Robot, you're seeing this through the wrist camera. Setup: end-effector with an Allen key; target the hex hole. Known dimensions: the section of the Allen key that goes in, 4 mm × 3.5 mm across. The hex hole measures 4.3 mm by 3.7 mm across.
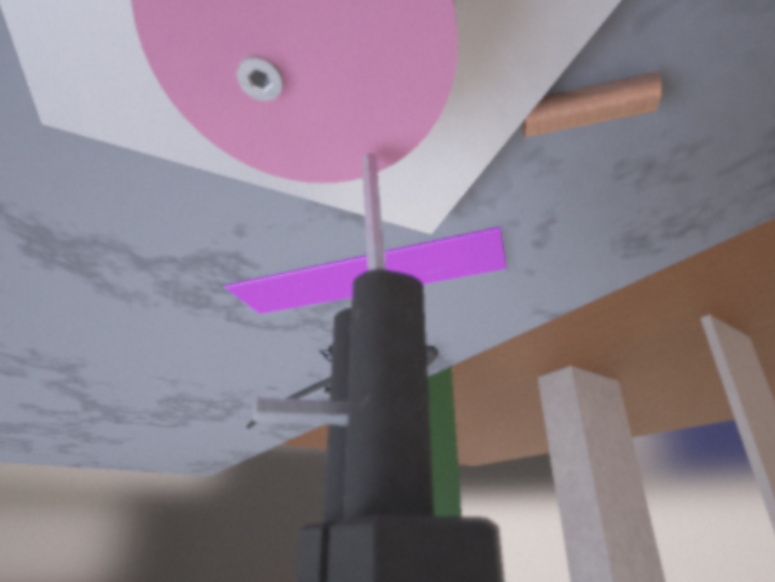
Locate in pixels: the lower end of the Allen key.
(369,158)
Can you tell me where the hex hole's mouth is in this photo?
(259,80)
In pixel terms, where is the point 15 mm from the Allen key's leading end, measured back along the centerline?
(372,205)
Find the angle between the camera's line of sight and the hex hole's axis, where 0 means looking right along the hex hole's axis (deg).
37
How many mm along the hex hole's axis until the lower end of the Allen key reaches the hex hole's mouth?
1.5 mm
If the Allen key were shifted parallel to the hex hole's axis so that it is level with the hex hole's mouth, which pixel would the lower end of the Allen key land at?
(369,153)
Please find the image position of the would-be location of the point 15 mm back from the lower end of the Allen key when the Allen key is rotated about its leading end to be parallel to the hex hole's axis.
(368,207)
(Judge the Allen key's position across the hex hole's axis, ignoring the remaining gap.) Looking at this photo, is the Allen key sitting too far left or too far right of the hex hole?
It's sitting too far right.
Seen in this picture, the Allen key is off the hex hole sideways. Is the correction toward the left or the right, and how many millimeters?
Toward the left, 24.9 mm
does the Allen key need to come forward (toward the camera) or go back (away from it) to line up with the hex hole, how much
forward, 13.2 mm
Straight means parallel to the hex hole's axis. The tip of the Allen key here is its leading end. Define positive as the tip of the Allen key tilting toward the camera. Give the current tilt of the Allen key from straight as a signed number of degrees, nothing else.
-3
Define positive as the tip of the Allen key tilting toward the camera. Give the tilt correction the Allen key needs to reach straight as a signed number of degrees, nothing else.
3
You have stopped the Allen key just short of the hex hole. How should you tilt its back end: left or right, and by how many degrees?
Left, 3°
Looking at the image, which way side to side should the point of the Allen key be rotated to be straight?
Right
